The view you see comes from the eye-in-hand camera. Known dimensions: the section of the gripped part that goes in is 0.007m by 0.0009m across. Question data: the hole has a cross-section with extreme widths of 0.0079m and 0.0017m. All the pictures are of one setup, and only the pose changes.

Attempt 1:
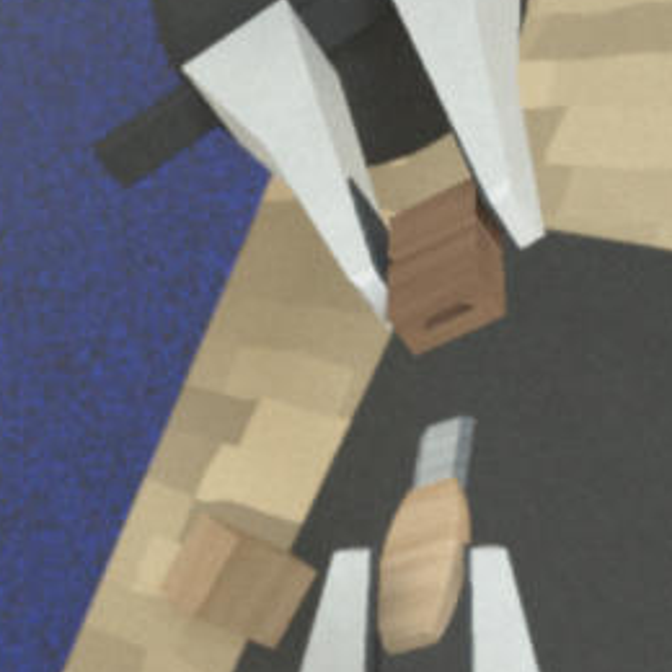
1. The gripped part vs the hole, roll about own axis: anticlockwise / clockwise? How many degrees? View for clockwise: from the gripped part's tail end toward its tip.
0°

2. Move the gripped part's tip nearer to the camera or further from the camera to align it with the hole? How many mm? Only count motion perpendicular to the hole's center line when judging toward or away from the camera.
further, 2.5 mm

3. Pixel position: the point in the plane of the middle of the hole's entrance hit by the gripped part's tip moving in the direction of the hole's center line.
[445, 300]

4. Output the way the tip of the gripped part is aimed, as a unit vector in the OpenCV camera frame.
[0.10, -0.74, 0.66]

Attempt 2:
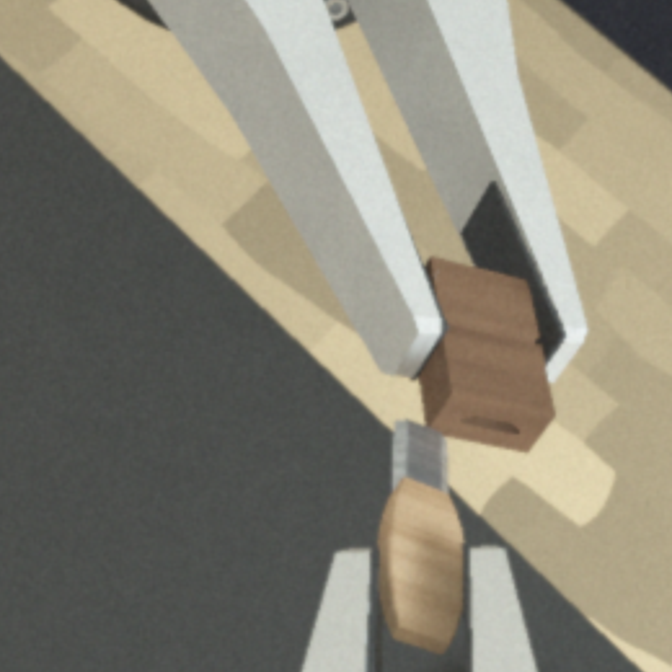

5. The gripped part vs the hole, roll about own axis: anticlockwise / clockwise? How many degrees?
clockwise, 5°

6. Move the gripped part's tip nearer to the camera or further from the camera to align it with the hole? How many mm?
further, 2.1 mm

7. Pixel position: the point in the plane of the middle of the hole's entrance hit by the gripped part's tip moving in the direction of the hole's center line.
[422, 423]

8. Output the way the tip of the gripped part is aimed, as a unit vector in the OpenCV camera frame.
[-0.02, -0.72, 0.69]

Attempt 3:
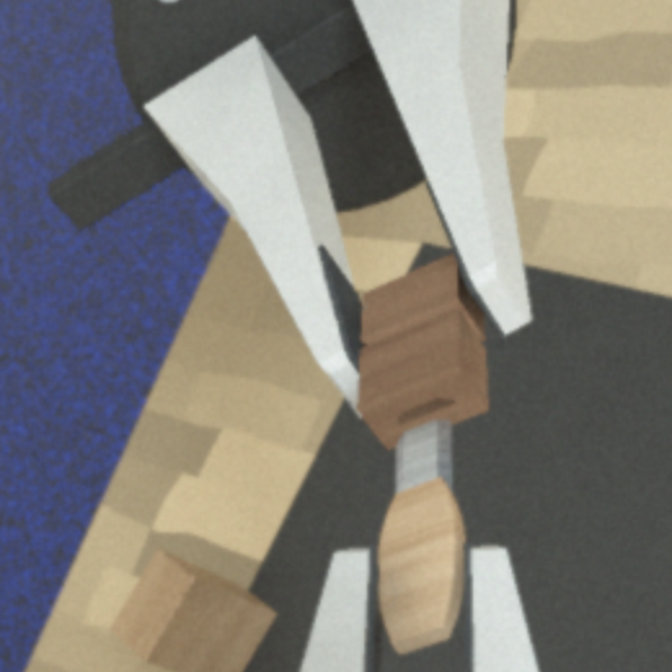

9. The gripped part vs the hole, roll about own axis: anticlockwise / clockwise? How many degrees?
0°

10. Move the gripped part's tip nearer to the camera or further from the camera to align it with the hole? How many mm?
0.0 mm

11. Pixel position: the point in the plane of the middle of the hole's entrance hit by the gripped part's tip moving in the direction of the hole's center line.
[422, 409]

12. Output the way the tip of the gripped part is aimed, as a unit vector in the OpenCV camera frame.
[-0.02, -0.72, 0.69]

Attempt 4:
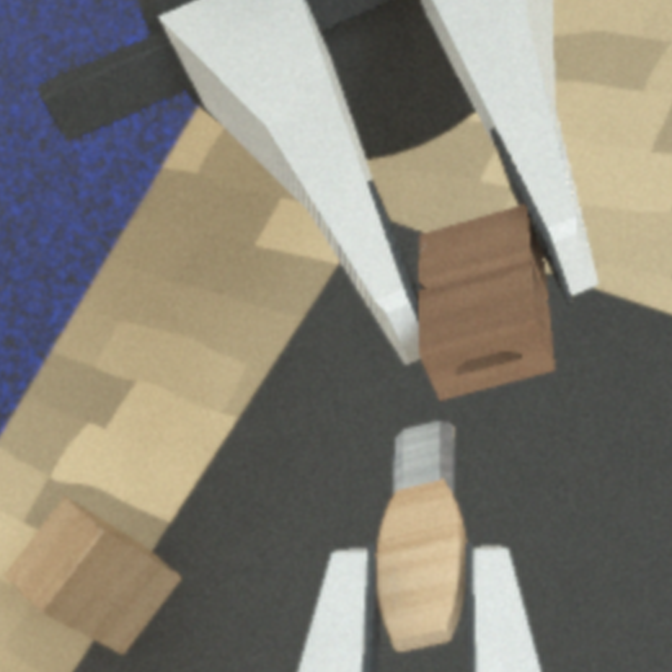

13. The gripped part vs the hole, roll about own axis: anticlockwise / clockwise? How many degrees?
clockwise, 1°

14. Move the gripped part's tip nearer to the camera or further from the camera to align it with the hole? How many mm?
nearer, 9.6 mm

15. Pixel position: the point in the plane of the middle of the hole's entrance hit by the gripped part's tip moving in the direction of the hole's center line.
[422, 427]

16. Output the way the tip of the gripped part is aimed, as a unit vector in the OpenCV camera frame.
[-0.02, -0.72, 0.69]

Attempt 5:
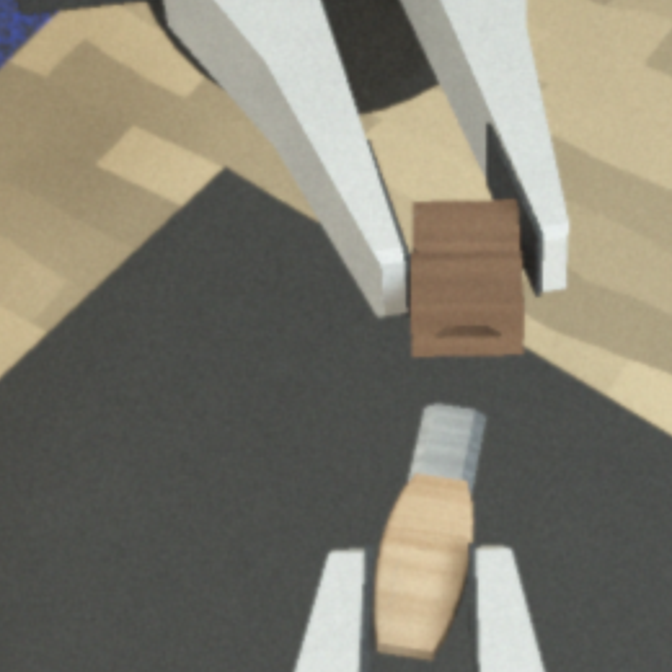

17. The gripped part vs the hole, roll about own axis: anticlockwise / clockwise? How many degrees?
clockwise, 4°

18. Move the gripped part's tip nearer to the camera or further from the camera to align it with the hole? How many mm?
0.0 mm

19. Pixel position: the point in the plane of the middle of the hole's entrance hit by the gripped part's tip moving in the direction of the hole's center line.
[454, 331]

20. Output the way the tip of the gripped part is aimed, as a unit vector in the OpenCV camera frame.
[0.15, -0.82, 0.55]

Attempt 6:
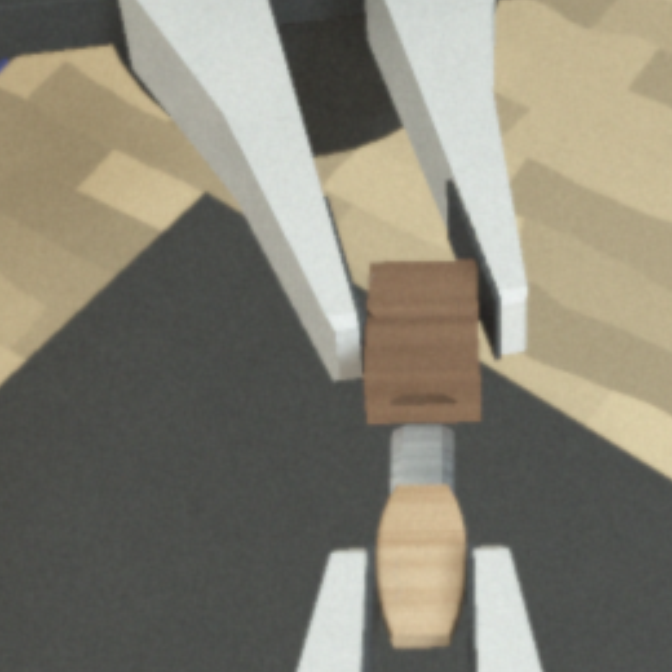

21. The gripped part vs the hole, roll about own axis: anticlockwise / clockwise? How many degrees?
0°

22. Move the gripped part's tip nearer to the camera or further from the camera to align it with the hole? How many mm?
0.0 mm

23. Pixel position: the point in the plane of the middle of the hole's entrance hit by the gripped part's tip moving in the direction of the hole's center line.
[422, 399]

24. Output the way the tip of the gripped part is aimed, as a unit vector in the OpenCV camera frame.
[-0.02, -0.72, 0.69]

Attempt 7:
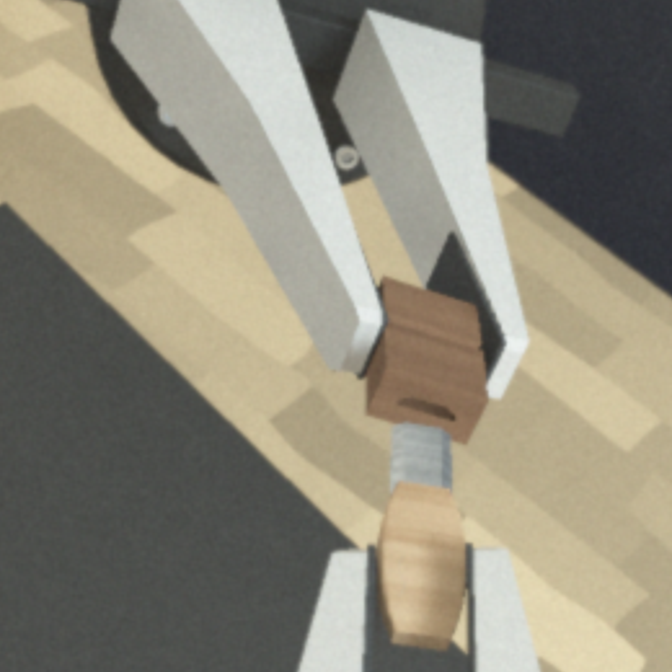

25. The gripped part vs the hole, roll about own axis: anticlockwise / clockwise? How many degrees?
anticlockwise, 9°

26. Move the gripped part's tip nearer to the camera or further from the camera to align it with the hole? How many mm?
further, 4.6 mm

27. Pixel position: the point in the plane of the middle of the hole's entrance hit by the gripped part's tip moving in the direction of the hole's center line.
[419, 377]

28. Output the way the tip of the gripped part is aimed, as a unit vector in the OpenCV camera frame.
[-0.02, -0.72, 0.69]

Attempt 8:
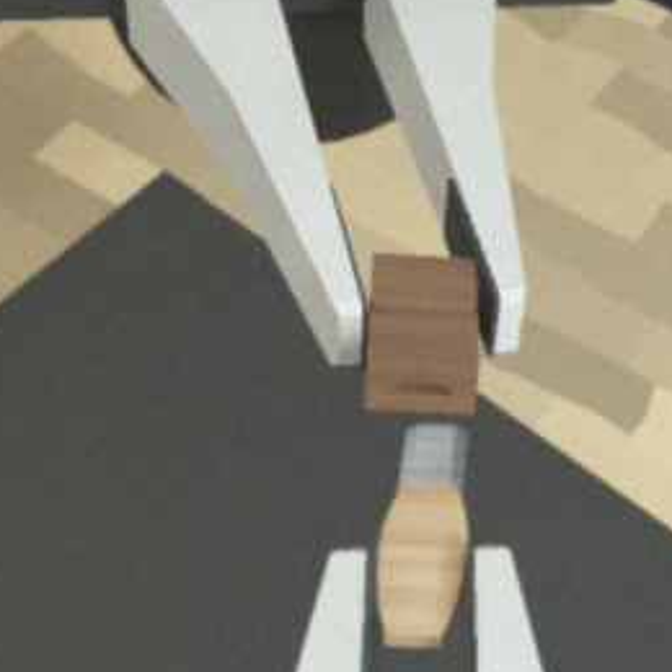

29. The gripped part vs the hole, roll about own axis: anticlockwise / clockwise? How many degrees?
anticlockwise, 5°

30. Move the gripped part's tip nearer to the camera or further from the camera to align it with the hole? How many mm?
further, 2.9 mm

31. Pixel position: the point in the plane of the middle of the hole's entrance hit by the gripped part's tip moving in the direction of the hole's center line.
[436, 371]

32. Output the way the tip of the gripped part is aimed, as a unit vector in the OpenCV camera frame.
[0.06, -0.72, 0.69]
